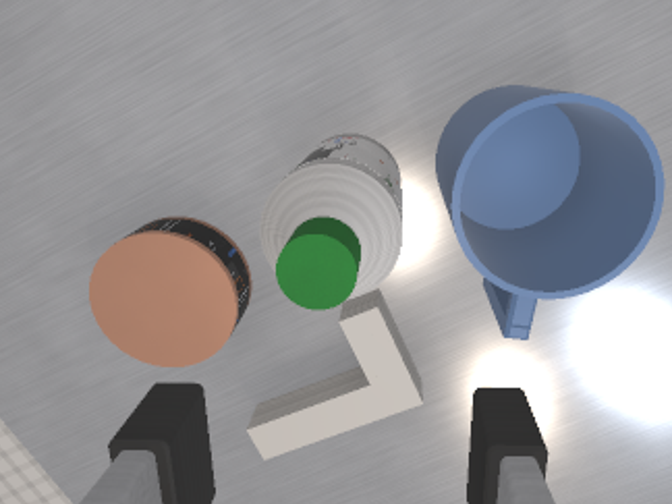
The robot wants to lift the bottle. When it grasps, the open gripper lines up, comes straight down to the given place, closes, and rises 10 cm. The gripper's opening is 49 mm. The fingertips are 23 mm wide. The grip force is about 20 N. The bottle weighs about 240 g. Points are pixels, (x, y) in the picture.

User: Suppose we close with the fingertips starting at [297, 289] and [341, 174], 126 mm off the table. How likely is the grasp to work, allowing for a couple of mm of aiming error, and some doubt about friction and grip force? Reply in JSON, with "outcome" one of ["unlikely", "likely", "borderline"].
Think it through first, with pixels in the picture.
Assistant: Way in: clear.
The fingers overlap it by 21 mm from their tips.
Width at the pads: 27 mm
Once gripped, the pads press on it head-on.
Weight: about 240 g
Center of mass: [341, 209], 5 mm horizontally from the middle of where it's gripped
The pads can hold that.
Answer: {"outcome": "likely"}
